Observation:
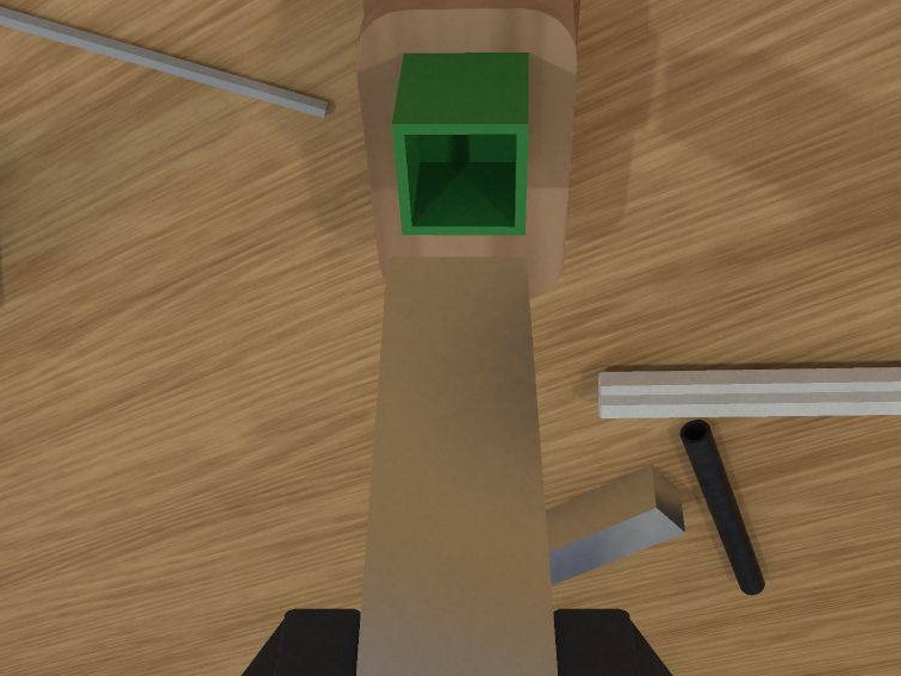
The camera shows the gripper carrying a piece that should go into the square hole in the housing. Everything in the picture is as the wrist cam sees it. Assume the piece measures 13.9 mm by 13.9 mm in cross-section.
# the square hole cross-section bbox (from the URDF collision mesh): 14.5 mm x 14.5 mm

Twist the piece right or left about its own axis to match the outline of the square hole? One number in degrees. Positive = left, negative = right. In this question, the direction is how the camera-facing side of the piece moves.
2
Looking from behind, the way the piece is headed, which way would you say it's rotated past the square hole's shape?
Clockwise.
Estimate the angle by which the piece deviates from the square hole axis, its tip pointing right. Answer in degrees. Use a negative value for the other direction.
-3
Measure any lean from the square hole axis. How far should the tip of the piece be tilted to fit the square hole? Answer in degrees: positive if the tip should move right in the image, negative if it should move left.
+3°
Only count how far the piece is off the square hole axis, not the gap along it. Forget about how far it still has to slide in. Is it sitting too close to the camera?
Yes
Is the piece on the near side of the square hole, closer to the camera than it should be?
Yes
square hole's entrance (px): (461, 182)
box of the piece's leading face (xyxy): [387, 256, 526, 355]
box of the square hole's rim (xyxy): [404, 134, 516, 226]
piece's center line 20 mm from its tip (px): (457, 456)
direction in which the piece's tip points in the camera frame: [0.00, -0.76, 0.65]
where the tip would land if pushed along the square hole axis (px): (468, 136)
